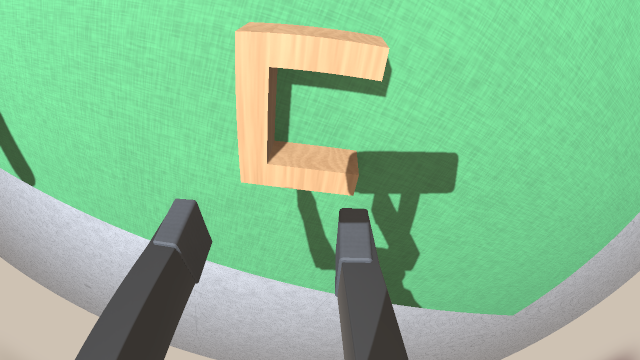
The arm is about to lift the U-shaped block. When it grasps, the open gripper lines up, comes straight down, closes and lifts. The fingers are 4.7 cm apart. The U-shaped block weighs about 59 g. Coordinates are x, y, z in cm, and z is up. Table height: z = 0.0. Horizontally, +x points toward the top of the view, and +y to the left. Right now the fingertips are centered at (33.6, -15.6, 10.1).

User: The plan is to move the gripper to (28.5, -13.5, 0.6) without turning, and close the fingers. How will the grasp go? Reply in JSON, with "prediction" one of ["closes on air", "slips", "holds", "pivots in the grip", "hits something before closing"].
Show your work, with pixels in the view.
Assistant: Open fingertips: (239, 169) and (303, 171)
Their height above the table: 0.6 cm
Way in: a finger hits the U-shaped block at (301, 189).
Answer: {"prediction": "hits something before closing"}

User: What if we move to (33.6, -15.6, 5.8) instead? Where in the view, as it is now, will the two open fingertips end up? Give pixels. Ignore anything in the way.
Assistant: (236, 152) and (337, 156)

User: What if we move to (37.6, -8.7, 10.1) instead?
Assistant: (39, 136) and (115, 131)

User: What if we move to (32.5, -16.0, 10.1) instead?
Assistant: (222, 242) and (345, 250)
